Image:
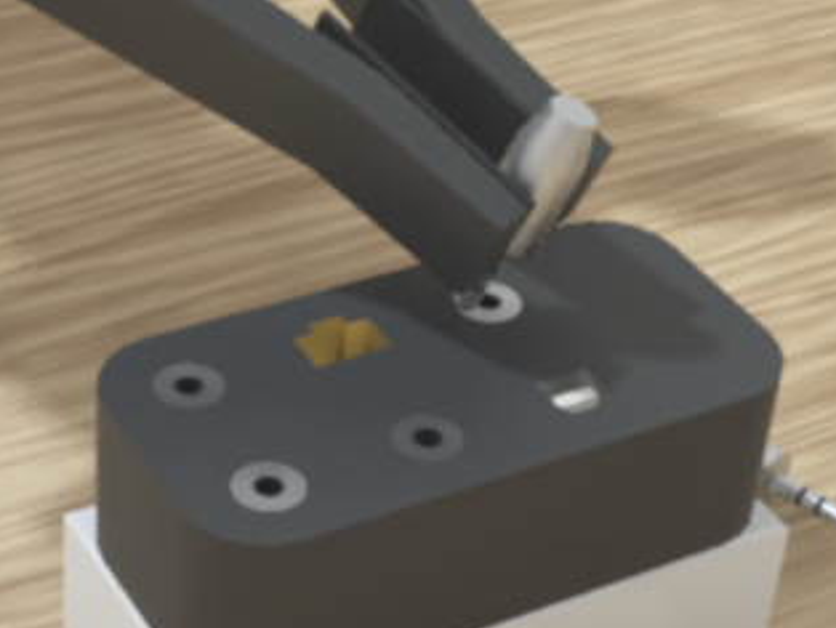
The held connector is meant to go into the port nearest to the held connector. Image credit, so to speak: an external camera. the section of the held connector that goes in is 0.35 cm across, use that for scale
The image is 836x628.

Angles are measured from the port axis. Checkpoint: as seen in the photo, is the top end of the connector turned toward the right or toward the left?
right

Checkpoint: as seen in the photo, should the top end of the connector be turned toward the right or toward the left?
left

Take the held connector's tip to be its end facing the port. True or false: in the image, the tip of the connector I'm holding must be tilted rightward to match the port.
True

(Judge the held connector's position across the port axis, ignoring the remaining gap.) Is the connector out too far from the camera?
No

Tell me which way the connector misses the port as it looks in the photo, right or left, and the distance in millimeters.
Left, 3 millimeters
